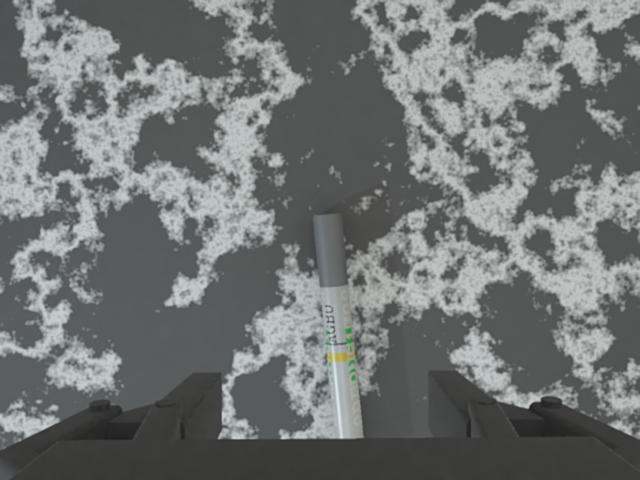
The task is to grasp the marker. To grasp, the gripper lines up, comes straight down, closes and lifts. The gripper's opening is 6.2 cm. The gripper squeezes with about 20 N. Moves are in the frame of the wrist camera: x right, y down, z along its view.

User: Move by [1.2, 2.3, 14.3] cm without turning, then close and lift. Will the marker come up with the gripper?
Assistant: Yes

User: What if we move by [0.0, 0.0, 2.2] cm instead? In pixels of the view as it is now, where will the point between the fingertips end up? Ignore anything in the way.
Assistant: [324, 381]

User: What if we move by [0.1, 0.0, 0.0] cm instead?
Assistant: [329, 401]

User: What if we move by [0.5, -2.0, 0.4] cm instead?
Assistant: [342, 334]

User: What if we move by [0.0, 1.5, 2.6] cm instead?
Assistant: [324, 419]

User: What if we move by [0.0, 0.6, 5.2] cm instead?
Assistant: [323, 375]

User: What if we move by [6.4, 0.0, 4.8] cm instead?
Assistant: [487, 363]

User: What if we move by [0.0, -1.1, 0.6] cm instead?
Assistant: [324, 360]
